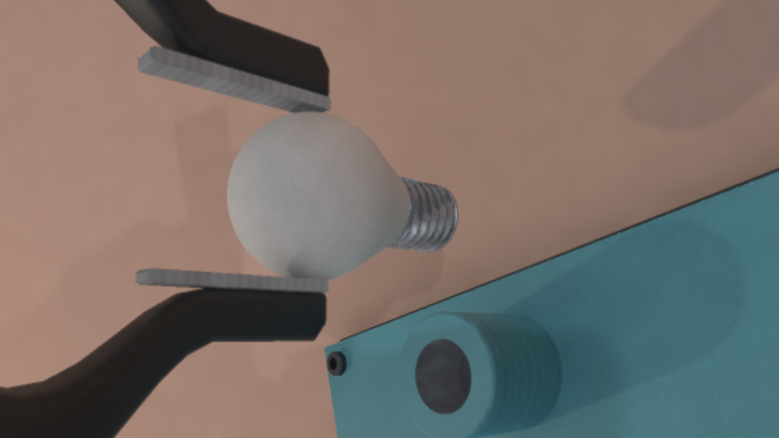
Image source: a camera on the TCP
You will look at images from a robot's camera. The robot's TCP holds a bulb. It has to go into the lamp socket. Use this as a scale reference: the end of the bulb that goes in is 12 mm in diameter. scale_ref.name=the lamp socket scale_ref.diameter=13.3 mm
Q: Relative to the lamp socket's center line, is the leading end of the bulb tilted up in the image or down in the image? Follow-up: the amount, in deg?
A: 0°

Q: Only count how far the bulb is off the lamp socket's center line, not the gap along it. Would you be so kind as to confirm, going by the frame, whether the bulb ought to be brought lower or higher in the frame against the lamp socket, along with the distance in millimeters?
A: Lower, 28 mm

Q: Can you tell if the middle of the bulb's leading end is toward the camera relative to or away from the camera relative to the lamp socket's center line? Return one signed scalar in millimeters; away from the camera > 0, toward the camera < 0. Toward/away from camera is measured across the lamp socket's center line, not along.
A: 4

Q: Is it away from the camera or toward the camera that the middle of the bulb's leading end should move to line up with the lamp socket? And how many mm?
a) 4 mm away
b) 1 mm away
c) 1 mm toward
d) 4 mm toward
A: d

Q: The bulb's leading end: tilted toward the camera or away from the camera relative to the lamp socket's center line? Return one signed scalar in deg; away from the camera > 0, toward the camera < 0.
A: 0

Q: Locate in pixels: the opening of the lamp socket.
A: (442, 376)

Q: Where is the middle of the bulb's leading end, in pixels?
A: (434, 219)

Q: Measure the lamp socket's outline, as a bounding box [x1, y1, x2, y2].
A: [415, 338, 471, 414]

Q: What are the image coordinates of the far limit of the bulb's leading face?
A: (412, 221)

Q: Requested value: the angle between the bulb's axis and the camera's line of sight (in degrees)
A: 44

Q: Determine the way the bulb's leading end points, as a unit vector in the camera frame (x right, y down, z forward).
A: [0.78, 0.00, 0.63]

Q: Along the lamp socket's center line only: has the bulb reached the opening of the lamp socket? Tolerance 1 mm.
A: Yes

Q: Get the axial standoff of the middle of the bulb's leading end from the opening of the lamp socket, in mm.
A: 0

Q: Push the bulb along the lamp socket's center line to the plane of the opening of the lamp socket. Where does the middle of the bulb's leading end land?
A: (435, 219)
